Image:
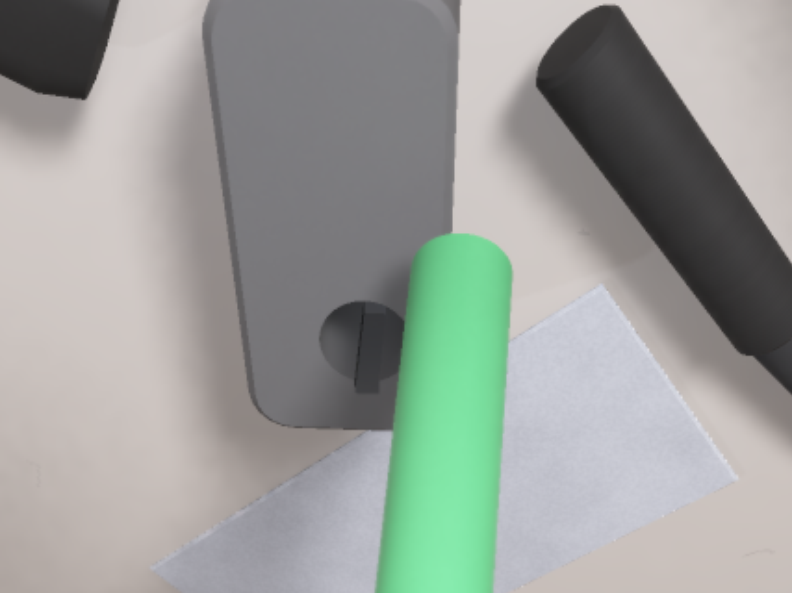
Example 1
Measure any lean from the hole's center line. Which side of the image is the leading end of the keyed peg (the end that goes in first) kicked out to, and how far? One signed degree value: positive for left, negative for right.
-2°
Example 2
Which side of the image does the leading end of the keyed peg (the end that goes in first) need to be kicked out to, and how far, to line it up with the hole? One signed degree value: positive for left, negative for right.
2°
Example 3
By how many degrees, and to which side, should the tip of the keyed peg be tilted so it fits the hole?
2° to the left
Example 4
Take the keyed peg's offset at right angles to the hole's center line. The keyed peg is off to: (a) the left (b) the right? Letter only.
b
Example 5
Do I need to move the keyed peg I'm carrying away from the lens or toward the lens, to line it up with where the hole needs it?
I need to move it away from the lens.
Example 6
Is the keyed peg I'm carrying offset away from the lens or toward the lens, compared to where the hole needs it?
It's offset toward the lens.
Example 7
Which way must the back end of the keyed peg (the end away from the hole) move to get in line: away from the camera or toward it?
Toward it
